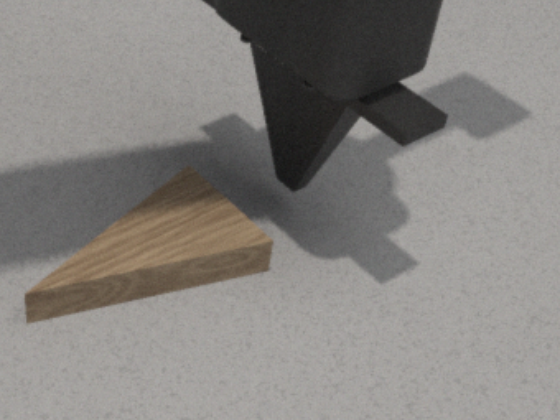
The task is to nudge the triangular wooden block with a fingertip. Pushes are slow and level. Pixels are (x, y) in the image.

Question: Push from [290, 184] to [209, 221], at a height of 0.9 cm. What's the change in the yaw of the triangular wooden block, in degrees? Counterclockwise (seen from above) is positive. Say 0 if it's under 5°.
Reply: 0

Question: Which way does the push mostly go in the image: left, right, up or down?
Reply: left
